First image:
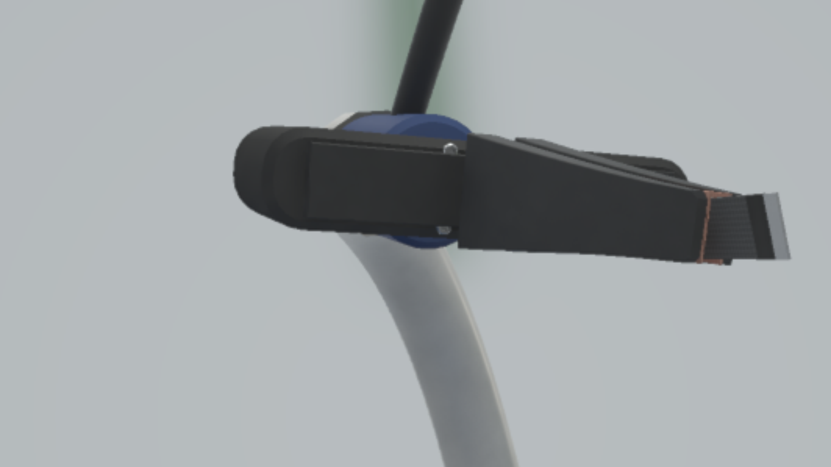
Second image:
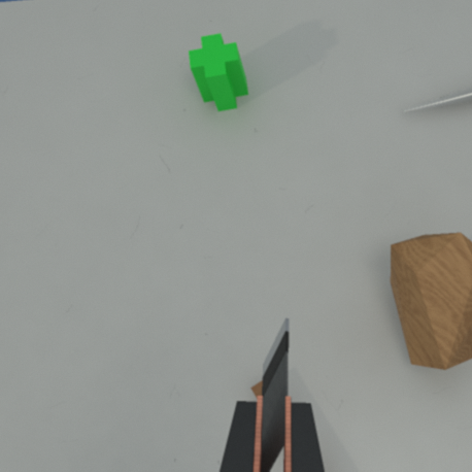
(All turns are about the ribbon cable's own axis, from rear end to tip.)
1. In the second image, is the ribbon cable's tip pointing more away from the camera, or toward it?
away
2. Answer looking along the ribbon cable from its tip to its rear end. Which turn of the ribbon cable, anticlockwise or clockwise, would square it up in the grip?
clockwise
